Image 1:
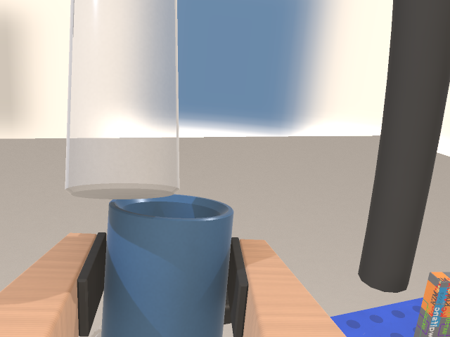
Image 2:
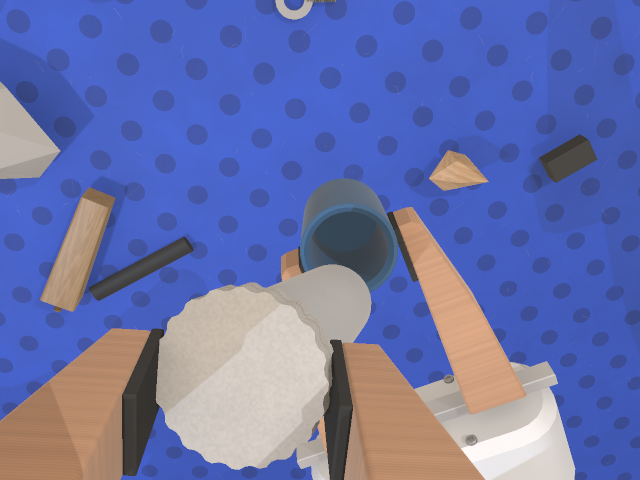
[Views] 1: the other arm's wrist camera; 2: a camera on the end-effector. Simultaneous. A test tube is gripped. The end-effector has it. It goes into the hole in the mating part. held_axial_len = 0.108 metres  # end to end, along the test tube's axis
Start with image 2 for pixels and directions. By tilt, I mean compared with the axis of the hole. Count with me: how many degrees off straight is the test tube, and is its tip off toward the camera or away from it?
14 degrees, away from the camera.
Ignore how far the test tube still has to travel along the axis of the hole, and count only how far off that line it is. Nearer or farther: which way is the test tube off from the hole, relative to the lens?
Farther
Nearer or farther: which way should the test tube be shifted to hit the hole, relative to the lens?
Nearer
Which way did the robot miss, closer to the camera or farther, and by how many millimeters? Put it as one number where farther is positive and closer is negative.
+17 mm
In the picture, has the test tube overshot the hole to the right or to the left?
It has overshot to the left.
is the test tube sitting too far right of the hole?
no
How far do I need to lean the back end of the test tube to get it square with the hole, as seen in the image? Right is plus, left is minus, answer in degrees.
9°
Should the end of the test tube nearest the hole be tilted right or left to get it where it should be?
left
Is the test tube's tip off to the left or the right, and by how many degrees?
The right, 9°
